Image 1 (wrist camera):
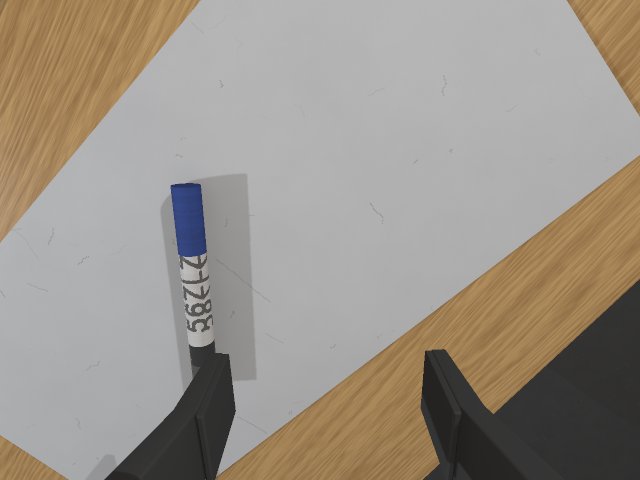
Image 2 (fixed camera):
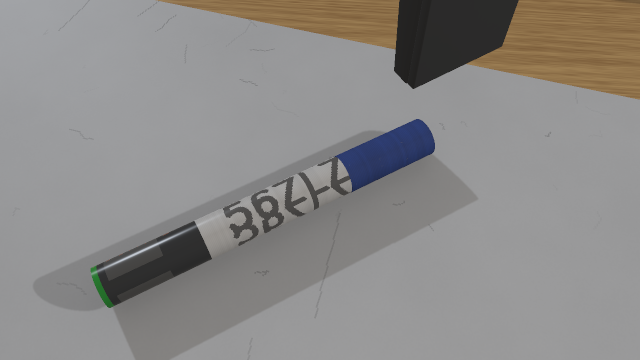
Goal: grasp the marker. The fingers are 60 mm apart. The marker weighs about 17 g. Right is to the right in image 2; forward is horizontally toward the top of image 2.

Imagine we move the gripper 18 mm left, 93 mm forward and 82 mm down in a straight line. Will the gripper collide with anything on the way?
No.
